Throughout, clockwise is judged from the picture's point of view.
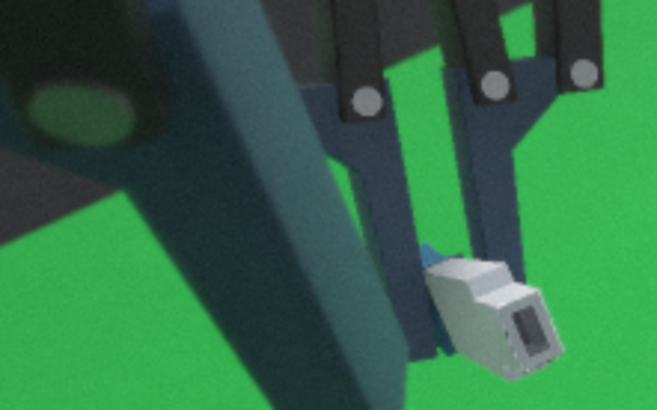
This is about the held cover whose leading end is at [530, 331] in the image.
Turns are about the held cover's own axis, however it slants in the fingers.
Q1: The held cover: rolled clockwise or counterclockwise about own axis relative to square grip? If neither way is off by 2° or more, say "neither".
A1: counterclockwise
